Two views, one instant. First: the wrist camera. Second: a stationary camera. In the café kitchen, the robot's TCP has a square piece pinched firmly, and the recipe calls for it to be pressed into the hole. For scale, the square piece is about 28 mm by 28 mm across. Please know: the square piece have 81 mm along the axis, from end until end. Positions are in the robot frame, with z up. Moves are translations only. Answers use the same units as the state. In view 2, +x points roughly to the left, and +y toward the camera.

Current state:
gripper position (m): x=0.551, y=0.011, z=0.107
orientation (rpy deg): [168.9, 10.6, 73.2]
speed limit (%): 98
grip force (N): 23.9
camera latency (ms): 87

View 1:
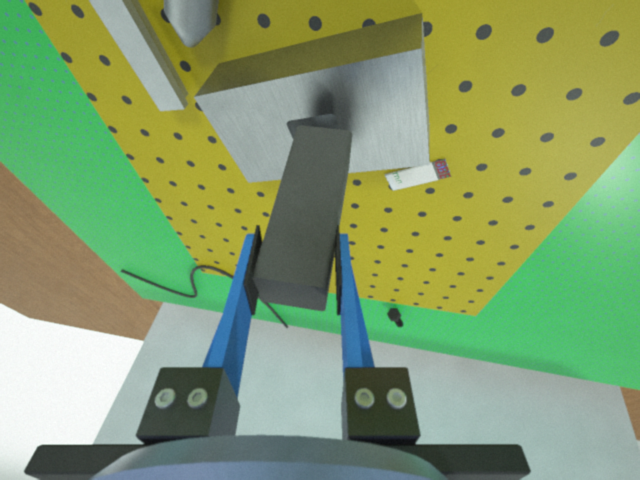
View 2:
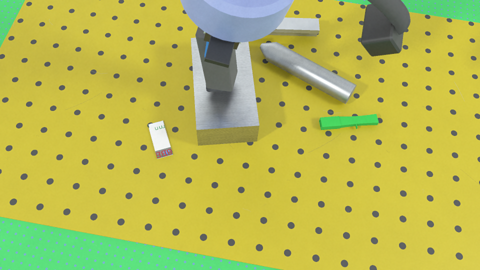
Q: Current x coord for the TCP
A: 0.551
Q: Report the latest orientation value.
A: [168.9, 10.6, 73.2]
